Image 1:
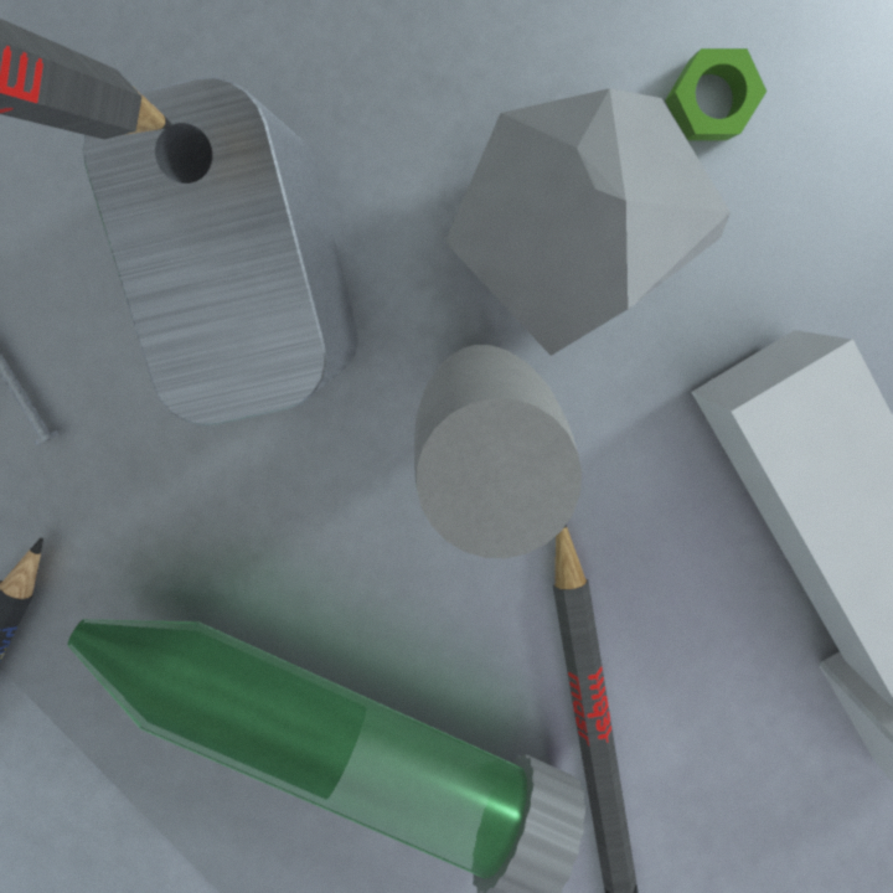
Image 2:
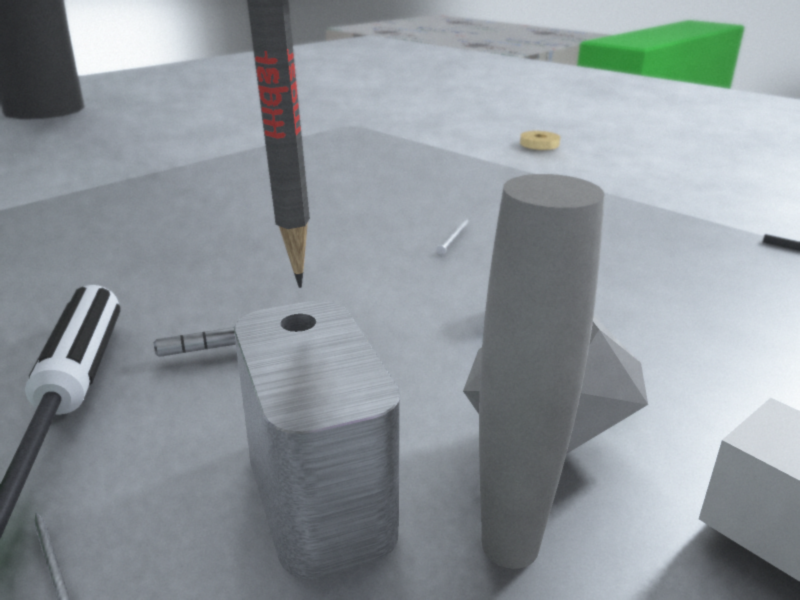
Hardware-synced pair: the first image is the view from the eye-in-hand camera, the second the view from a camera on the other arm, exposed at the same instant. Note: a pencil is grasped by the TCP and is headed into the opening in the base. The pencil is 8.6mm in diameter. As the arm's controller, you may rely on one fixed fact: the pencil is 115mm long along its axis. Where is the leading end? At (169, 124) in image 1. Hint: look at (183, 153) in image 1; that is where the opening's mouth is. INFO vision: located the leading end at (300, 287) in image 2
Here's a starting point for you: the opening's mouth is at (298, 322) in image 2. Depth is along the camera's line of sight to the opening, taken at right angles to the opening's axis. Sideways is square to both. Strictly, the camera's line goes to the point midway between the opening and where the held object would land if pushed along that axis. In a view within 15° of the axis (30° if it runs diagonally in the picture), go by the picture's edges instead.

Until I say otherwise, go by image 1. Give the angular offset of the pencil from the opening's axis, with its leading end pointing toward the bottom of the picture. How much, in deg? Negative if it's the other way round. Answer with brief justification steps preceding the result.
Leading end at (169, 124)
30 mm back along its center line: (63, 89)
If it were straight, that would be at (71, 73)
The difference has a component of 18.1 px toward the bottom of the picture
At about 9.17 px/mm, that's 18.1 / 9.17 = 2.0 mm
Its back end leans asin(2.0 / 30) = 4° that way, so its leading end points toward the top of the picture
Answer: -4
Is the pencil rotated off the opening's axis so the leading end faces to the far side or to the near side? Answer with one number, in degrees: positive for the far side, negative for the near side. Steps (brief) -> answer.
Leading end at (169, 124)
30 mm back along its center line: (63, 89)
If it were straight, that would be at (71, 73)
The difference has a component of 2.9 px to the far side
At about 9.39 px/mm, that's 2.9 / 9.39 = 0.3 mm
Its back end leans asin(0.3 / 30) = 1° that way, so its leading end points to the near side
Answer: -1
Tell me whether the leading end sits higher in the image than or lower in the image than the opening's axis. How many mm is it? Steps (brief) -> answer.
Leading end at (169, 124), opening at (183, 153)
Gap along the axis ≈ 9.0 mm
Pushed straight in, it lands at (189, 135)
Its miss has a component of 18.8 px toward the top of the picture
Scale that way ≈ 6.34 px/mm
Offset = 18.8 / 6.34 = 3.0 mm
Answer: higher, 3.0 mm
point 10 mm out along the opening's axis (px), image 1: (160, 143)
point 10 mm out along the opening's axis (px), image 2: (295, 288)
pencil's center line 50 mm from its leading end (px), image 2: (278, 93)
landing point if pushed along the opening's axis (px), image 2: (302, 316)
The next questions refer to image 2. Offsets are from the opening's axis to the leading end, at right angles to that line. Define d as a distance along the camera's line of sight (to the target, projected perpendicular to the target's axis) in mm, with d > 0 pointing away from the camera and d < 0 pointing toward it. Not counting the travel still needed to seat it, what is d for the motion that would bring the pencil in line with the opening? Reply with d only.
-2.8
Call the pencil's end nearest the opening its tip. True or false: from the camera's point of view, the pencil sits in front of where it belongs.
False
